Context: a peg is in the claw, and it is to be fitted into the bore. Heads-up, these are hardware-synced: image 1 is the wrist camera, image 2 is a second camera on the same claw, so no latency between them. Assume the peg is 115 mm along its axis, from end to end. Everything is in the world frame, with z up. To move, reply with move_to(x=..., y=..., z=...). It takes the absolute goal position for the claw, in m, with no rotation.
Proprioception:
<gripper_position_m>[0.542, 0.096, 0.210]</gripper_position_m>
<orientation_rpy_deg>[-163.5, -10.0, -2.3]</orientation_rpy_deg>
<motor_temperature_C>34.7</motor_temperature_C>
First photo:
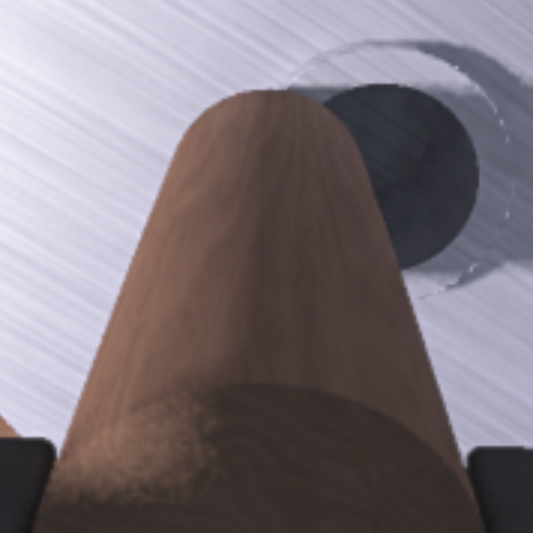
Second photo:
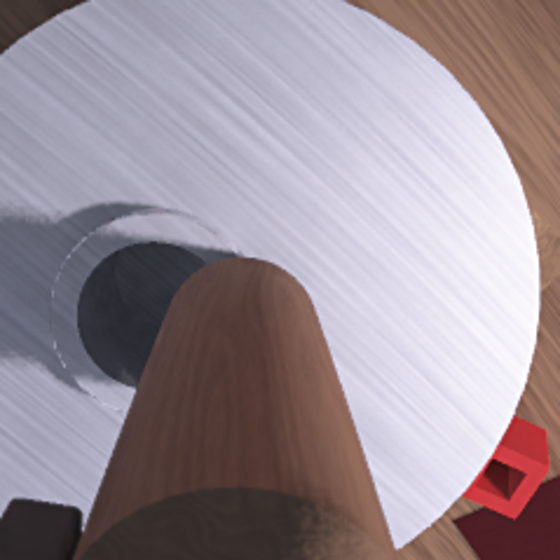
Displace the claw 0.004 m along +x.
move_to(x=0.546, y=0.096, z=0.210)
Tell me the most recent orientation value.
[-163.5, -10.0, -2.3]
